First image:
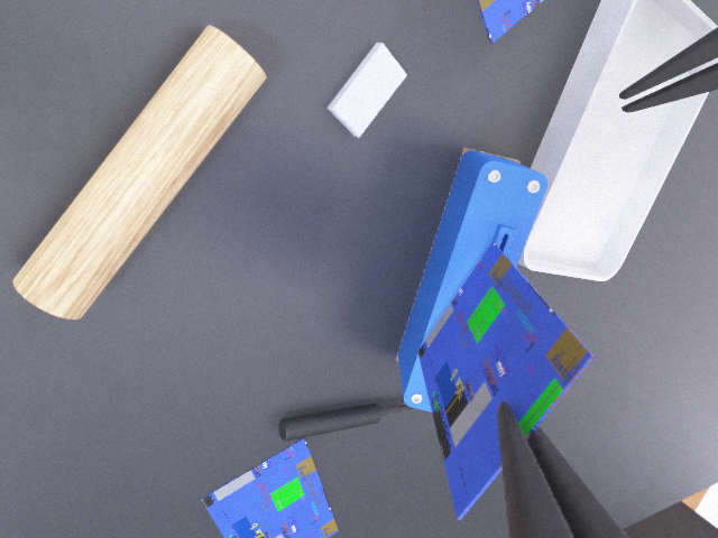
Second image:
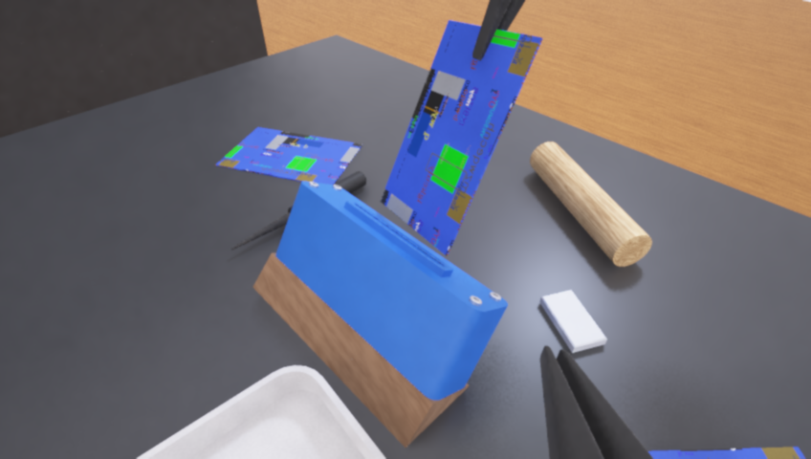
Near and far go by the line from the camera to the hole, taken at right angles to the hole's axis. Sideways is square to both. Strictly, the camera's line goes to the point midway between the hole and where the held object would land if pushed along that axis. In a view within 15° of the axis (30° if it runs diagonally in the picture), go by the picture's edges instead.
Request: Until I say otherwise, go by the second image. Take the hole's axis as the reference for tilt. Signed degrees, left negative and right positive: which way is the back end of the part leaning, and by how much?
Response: -2°
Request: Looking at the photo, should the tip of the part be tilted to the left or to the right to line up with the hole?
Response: To the left.
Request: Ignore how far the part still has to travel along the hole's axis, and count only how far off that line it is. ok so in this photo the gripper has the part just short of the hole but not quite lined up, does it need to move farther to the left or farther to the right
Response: farther to the left
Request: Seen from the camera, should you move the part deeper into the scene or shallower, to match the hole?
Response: Shallower
